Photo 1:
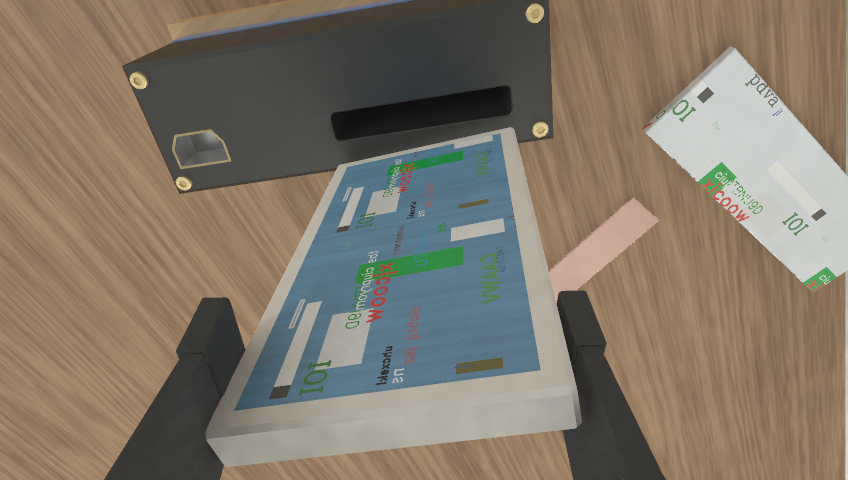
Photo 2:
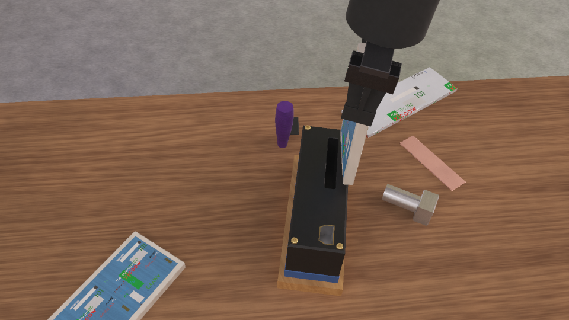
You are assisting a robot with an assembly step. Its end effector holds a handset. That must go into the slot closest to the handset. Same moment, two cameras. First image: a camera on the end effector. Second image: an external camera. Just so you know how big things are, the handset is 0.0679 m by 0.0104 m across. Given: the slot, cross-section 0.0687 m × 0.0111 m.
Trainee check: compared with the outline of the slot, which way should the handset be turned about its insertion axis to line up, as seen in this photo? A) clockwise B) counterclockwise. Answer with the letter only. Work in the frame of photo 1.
A

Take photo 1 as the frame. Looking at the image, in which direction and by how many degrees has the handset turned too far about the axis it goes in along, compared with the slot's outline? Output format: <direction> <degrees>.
counterclockwise 5.3

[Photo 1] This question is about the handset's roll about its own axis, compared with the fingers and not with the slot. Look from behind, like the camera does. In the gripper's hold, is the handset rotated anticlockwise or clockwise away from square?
It's rotated anticlockwise by 13.4 degrees.

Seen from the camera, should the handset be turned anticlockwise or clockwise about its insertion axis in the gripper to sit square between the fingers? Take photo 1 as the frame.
Clockwise

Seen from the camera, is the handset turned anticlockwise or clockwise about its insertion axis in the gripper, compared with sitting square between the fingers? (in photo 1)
Anticlockwise

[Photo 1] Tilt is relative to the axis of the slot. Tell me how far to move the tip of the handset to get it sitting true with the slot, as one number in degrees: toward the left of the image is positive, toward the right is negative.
3.5°

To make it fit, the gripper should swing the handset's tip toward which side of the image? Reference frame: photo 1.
Left

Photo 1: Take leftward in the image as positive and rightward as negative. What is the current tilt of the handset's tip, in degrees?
-3.5°

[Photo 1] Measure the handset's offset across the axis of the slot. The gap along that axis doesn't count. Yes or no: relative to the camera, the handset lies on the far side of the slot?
Yes

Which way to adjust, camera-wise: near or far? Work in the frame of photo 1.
Near.

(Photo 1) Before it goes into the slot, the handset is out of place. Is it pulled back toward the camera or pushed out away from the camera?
Pushed out

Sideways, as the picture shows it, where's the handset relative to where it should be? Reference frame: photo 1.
Too far right

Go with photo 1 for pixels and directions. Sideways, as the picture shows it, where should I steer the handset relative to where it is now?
Further left
